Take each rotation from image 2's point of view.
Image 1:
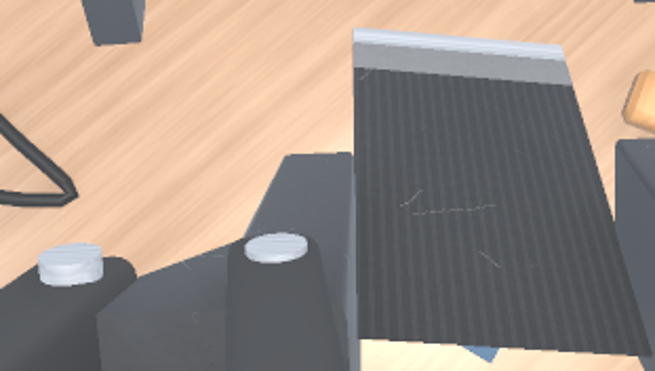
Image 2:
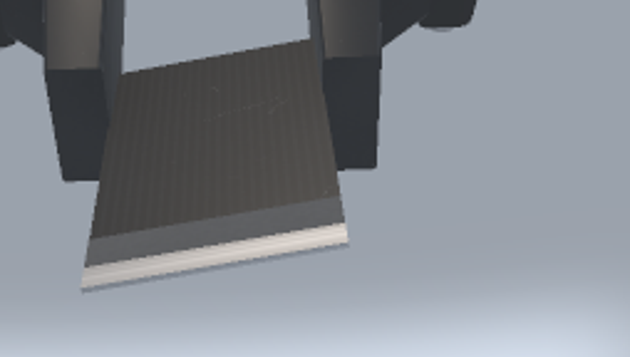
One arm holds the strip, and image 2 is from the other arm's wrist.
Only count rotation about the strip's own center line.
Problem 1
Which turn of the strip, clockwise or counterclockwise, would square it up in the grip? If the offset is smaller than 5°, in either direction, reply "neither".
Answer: Clockwise

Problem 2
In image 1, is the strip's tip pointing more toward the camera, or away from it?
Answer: Away
